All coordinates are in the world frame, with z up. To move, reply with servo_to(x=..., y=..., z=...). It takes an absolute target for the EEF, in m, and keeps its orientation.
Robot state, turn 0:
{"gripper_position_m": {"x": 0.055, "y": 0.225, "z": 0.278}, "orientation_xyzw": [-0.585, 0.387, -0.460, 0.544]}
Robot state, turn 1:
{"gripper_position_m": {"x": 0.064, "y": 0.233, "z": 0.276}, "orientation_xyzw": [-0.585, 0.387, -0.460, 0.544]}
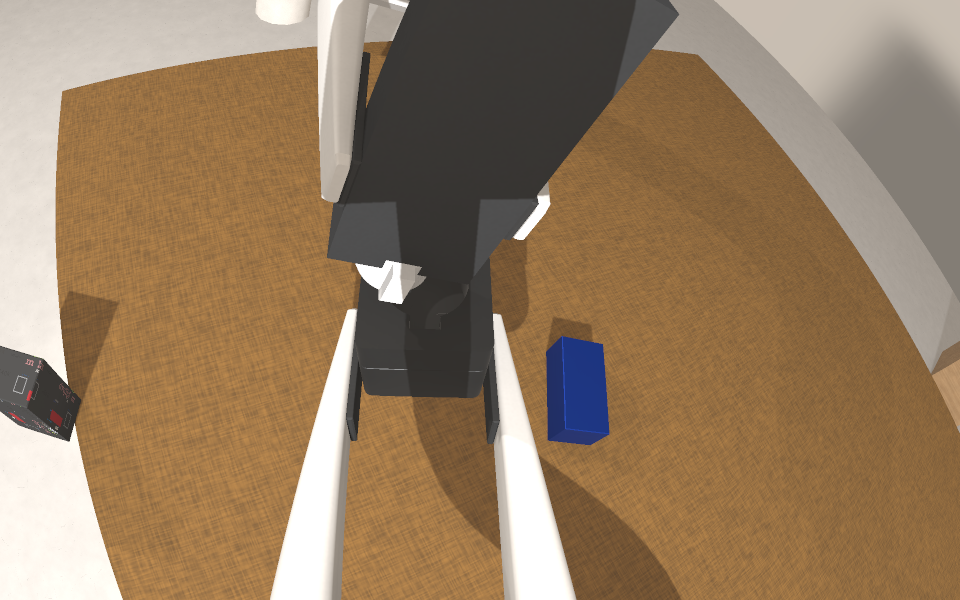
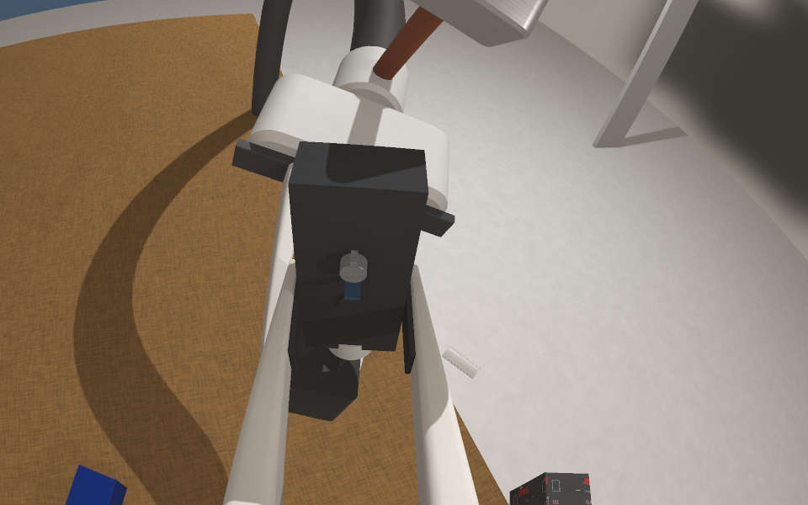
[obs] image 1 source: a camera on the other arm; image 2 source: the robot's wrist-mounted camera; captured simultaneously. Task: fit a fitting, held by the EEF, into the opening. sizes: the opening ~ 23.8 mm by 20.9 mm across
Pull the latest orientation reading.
[-0.585, 0.387, -0.460, 0.544]

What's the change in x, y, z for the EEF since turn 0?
{"x": 0.009, "y": 0.008, "z": -0.002}
